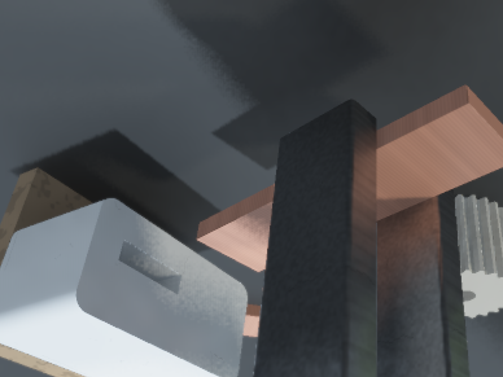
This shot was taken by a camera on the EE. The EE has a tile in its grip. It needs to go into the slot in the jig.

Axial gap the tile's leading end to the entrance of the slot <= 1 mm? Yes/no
No

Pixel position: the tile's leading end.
(229,248)

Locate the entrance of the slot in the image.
(151,267)

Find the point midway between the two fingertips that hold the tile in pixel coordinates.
(370,157)

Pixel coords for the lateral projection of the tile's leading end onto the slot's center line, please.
(222,247)

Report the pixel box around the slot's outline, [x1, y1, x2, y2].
[118, 239, 181, 294]

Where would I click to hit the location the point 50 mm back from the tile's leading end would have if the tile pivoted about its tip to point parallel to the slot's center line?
(460,181)

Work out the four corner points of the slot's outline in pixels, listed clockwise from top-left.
(124,239), (181,274), (177,294), (118,260)

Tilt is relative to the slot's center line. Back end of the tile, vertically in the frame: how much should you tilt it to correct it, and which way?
7°, down

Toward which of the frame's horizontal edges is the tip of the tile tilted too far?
Toward the bottom edge

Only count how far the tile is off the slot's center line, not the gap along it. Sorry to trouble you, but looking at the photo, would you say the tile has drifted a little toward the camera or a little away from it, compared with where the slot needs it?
away

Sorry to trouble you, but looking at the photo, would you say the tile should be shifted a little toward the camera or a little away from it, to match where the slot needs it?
toward

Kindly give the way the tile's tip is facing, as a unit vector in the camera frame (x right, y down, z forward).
[-0.79, 0.36, 0.50]

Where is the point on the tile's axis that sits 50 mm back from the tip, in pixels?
(435,151)

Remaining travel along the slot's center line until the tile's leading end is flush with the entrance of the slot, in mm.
18.5 mm

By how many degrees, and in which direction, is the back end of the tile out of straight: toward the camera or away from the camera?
9°, toward the camera

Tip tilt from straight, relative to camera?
9° away from the camera.

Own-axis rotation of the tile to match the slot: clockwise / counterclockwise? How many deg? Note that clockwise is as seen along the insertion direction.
0 degrees

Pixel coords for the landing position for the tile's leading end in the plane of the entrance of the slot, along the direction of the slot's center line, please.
(159,268)

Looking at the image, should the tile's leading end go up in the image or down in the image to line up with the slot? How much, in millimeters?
Up, 0.6 mm
